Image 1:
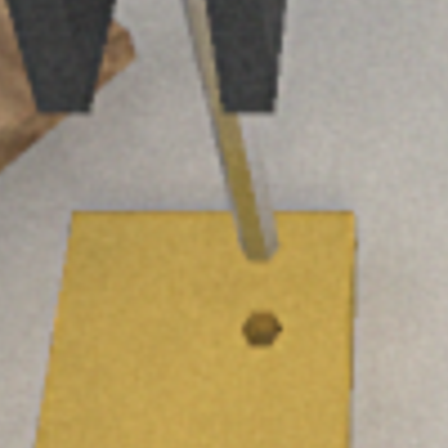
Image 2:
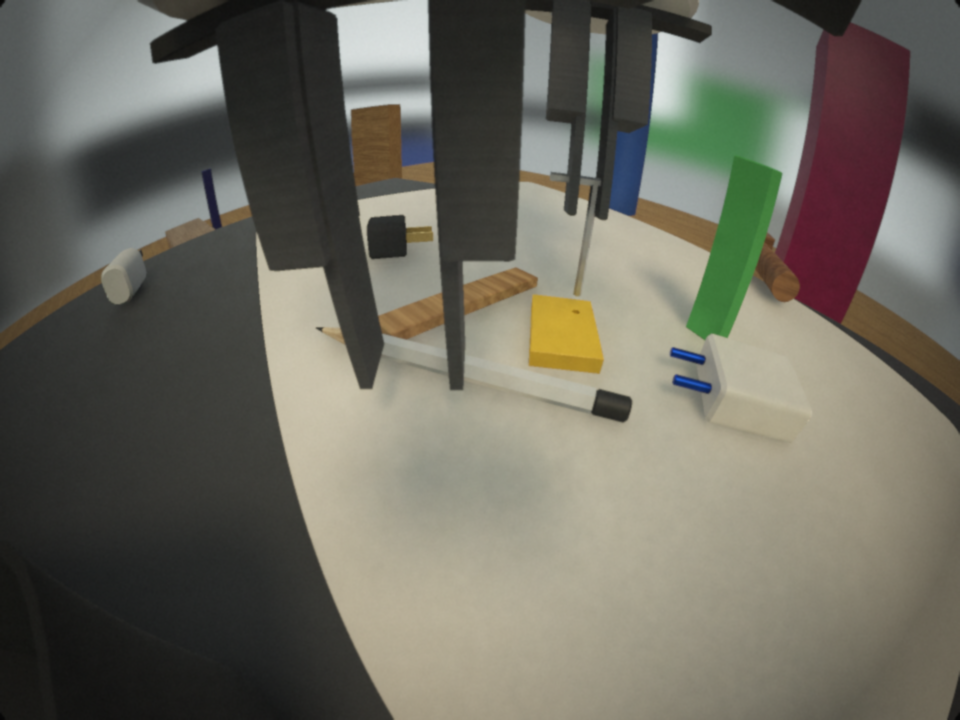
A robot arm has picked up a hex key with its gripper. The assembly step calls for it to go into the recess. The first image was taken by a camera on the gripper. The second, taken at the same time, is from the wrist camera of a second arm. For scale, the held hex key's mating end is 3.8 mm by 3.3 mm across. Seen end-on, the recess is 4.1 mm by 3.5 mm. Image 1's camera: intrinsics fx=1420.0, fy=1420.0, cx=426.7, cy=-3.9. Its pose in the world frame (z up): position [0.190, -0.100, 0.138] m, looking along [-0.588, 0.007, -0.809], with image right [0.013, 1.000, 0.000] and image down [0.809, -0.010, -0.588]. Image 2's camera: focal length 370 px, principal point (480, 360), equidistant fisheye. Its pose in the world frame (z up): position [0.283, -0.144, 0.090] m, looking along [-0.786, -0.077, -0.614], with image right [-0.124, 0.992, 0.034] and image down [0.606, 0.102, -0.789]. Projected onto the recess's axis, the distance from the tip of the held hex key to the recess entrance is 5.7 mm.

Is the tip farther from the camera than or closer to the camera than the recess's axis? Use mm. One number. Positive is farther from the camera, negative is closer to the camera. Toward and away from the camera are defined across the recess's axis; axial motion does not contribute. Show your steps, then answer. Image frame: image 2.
Image 2: tip at (577, 295), recess at (576, 311)
Image 1: tip at (260, 248), recess at (261, 329)
Let g be the gap along the axis, d the offset away from image 2's camera, and s the offset to the right in image 2
s ≈ -1.0 mm
In image 2 it looks 7.7 mm out along the axis: 0.88 g + 0.48 d = 7.7
In image 1 it looks 7.4 mm out along the axis: 0.4 g + 0.82 d - 0.41 s = 7.4
Solving: g = 5.6 mm, d = 5.8 mm
Final answer: 5.8
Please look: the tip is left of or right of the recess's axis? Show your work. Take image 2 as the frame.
Tip at (577, 295), recess at (576, 311)
Gap along the axis ≈ 5.7 mm
Pushed straight in, it lands at (575, 305)
Its miss has a component of 2.1 px left
Scale that way ≈ 2.13 px/mm
Offset = 2.1 / 2.13 = 1.0 mm
Final answer: Left
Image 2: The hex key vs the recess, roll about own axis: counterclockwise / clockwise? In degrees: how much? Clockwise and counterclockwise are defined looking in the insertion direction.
Unclear from this view: probably between 13° clockwise and 15° counterclockwise. A closer look or another angle would help.
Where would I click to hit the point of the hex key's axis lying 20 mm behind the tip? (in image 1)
(237, 143)
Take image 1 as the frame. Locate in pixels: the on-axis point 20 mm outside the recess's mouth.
(239, 236)
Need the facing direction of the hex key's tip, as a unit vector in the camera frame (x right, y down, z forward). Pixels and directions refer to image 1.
[0.00, 0.59, 0.81]
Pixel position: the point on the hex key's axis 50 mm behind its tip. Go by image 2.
(594, 189)
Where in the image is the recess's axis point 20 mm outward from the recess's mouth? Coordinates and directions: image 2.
(583, 272)
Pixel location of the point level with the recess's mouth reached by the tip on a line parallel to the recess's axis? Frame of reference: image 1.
(265, 273)
